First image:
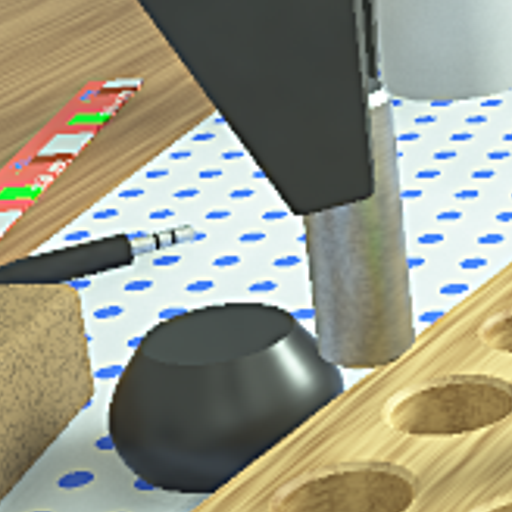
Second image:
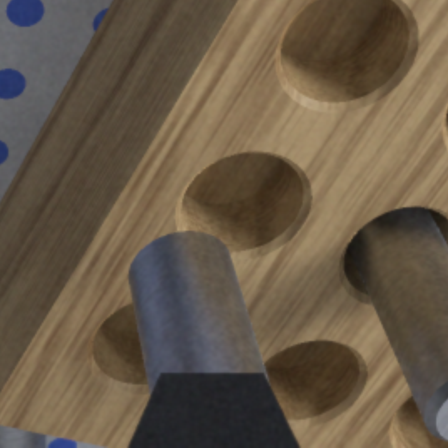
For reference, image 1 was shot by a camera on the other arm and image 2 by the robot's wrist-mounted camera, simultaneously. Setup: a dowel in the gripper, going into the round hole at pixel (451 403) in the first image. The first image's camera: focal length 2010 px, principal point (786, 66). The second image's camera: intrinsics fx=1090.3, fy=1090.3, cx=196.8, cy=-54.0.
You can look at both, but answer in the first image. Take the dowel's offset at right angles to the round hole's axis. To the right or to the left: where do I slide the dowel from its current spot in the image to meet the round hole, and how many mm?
To the right, 10.0 mm
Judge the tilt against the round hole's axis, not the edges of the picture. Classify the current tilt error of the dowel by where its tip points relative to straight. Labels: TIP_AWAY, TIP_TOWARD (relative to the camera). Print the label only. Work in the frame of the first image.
TIP_AWAY
